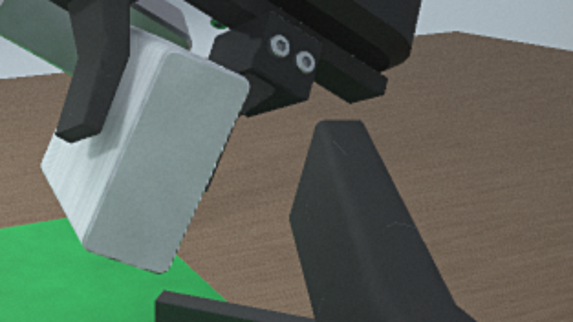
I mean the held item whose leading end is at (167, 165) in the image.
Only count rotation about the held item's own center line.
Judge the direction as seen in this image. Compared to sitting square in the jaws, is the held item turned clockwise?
no
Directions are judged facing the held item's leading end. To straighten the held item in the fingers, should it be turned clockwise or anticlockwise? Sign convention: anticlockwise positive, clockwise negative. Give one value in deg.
-8
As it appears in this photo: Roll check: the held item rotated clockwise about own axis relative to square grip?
no
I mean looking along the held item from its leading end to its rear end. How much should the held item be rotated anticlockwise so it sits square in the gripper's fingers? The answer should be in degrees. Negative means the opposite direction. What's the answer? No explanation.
-8
